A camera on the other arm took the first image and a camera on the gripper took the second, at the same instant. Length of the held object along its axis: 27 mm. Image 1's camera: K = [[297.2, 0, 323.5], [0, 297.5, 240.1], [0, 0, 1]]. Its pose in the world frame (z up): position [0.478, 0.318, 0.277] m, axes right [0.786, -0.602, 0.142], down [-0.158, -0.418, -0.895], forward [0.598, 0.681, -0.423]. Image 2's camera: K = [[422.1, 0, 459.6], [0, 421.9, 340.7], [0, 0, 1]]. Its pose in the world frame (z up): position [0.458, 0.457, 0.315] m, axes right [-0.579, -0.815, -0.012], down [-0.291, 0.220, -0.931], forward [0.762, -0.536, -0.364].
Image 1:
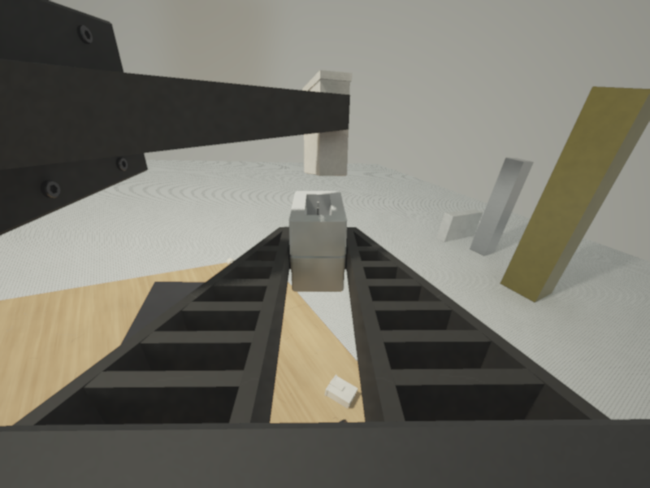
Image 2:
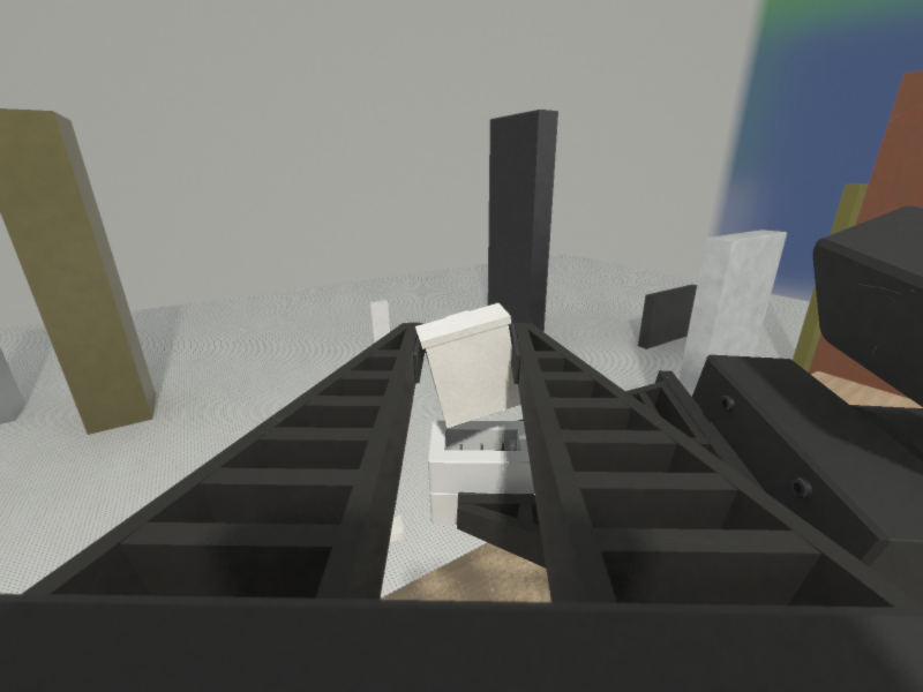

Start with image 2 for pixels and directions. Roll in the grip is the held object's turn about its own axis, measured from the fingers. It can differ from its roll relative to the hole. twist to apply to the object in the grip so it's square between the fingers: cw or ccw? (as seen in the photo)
cw

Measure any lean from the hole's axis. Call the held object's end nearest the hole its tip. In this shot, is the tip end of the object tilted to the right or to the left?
It's tilted to the right.

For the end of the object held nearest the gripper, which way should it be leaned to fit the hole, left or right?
right

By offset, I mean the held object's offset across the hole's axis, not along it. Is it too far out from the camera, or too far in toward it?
Too far out from the camera, 1.8 mm.

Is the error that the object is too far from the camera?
Yes

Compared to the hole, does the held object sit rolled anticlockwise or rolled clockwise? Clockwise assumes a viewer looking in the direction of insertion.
anticlockwise

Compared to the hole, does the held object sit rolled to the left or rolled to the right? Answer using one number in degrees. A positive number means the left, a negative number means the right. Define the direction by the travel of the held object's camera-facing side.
-14.7
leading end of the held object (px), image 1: x=323, y=174
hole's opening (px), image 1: x=318, y=203
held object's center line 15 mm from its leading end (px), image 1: x=324, y=125
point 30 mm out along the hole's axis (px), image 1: x=318, y=106
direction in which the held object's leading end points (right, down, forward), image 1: [-0.01, 0.97, 0.26]
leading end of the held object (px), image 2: x=480, y=408
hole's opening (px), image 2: x=482, y=439
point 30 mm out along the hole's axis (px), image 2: x=484, y=348
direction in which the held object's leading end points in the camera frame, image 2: [0.19, 0.86, 0.47]
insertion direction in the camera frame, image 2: [0.00, 0.88, 0.48]
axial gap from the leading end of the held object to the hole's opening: 0.98 cm
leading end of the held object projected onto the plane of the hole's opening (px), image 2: x=479, y=435
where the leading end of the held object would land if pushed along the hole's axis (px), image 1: x=323, y=202
